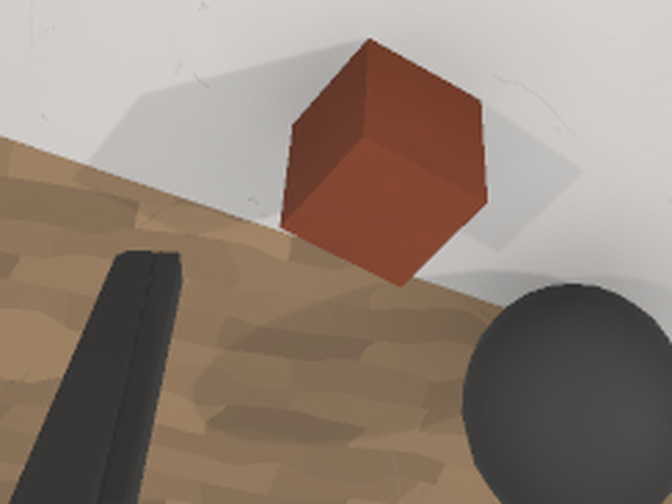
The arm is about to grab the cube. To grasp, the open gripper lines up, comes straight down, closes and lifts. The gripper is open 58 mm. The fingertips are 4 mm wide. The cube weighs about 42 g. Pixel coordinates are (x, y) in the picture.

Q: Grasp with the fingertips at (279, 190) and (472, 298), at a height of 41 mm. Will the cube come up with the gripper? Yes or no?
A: No
